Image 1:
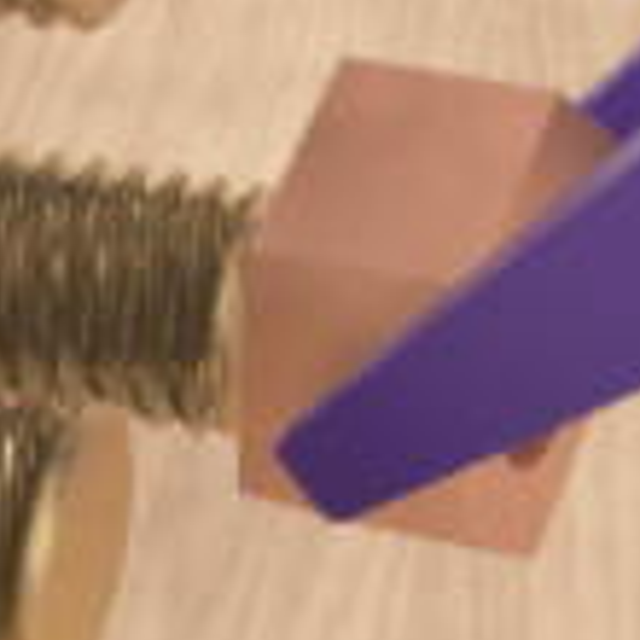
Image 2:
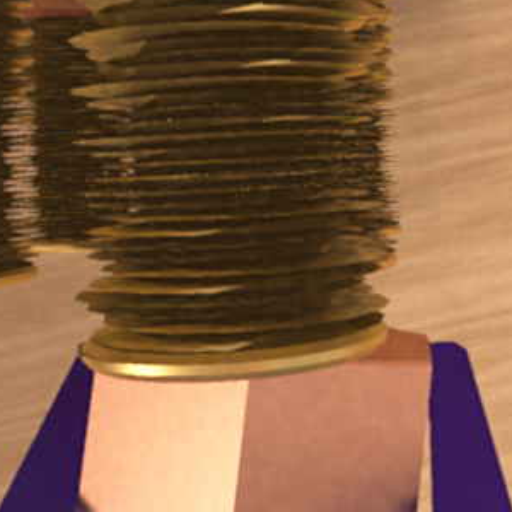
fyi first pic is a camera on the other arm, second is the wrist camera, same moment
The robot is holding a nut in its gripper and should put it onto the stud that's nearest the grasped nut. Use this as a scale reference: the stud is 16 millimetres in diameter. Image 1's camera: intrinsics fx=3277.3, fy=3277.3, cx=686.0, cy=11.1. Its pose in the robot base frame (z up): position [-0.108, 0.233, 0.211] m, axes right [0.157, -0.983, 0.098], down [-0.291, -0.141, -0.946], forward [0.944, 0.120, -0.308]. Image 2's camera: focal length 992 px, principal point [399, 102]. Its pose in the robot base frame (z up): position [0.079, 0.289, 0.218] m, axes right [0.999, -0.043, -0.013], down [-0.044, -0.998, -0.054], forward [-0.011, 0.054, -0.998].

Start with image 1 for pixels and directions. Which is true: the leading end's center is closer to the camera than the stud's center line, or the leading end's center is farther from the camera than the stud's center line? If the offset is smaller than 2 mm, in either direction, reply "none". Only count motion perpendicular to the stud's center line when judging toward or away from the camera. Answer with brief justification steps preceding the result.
Image 1: leading end at [331, 291], stud at [264, 314]
Image 2: leading end at [279, 330], stud at [310, 269]
Let g be the gap along the axis, d the offset away from image 1's camera, and s the offset downward in image 1
s ≈ -2.0 mm
In image 1 it looks 3.6 mm out along the axis: 0.97 g + 0.23 d = 3.6
In image 2 it looks -2.8 mm across the axis (right is positive): 0.95 d - 0.31 s = -2.8
Solving: g = 4.6 mm, d = -3.6 mm
So: closer

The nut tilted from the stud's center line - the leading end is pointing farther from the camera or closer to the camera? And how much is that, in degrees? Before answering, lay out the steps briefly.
Leading end at [331, 291]
10 mm back along its center line: [489, 320]
If it were straight, that would be at [495, 317]
The difference has a component of 4.2 px closer to the camera
At about 2.8 px/mm, that's 4.2 / 2.8 = 1.5 mm
Its tail end leans asin(1.5 / 10) = 9° that way, so its leading end points farther from the camera
So: 9° farther

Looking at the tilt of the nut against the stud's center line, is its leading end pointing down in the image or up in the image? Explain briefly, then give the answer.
Leading end at [331, 291]
10 mm back along its center line: [489, 320]
If it were straight, that would be at [495, 317]
The difference has a component of 4.6 px down in the image
At about 17.14 px/mm, that's 4.6 / 17.14 = 0.3 mm
Its tail end leans asin(0.3 / 10) = 2° that way, so its leading end points up in the image
So: up
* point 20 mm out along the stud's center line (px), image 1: [588, 365]
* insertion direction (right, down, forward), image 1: [-0.98, -0.14, 0.12]
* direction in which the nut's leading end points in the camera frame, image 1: [-0.95, -0.15, 0.27]
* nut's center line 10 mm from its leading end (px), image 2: [265, 452]
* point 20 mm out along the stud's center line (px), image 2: [319, 502]
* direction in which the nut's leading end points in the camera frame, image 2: [0.10, -0.99, 0.09]
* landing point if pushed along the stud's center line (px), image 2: [277, 275]
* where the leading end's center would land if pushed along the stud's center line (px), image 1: [255, 279]
